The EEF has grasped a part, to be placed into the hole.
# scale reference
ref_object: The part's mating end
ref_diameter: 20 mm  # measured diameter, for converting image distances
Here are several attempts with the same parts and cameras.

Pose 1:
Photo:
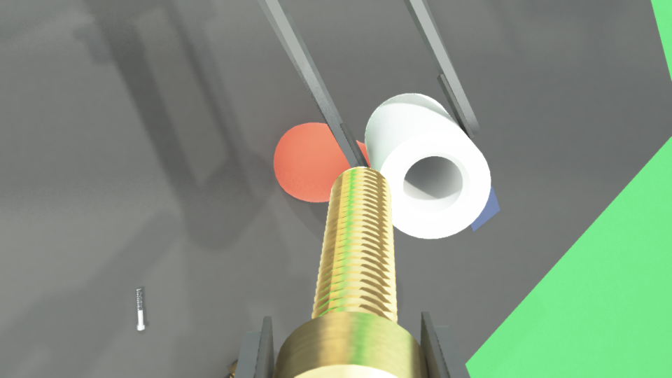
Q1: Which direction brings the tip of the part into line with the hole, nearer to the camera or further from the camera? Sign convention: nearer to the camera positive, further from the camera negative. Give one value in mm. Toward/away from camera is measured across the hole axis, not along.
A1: -9
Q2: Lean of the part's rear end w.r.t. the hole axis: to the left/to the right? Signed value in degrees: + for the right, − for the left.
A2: -6.0
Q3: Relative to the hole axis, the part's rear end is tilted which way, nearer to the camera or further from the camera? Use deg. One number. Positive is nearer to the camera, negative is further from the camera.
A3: -3.0
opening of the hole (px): (433, 186)
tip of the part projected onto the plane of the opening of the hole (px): (360, 186)

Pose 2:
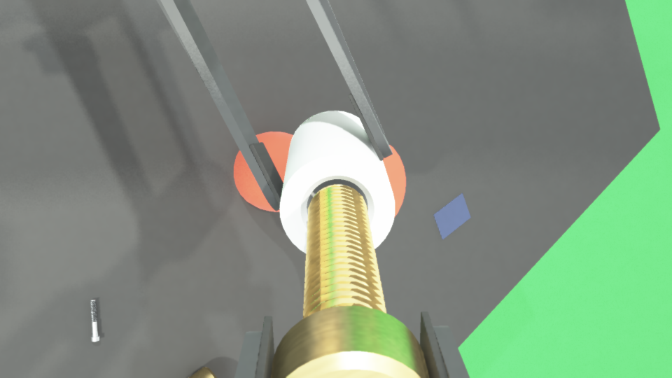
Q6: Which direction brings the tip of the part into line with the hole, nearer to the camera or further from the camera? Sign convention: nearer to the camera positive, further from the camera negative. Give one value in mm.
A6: 0
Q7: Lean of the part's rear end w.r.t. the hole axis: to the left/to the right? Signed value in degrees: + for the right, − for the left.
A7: 0.0
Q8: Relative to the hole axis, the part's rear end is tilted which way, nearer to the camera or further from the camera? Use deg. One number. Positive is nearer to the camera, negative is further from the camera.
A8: 0.0
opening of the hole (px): (337, 210)
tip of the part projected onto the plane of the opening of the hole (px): (337, 210)

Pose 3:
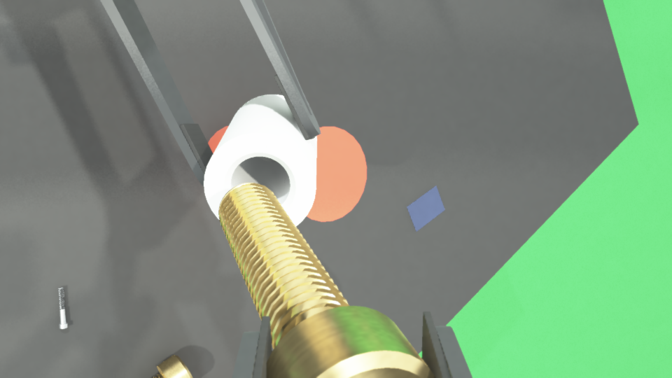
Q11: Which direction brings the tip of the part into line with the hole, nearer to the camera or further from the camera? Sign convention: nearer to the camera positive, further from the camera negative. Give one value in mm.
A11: +3
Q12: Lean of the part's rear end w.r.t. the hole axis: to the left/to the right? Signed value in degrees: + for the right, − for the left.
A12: +17.8
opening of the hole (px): (260, 186)
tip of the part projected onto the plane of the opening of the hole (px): (252, 194)
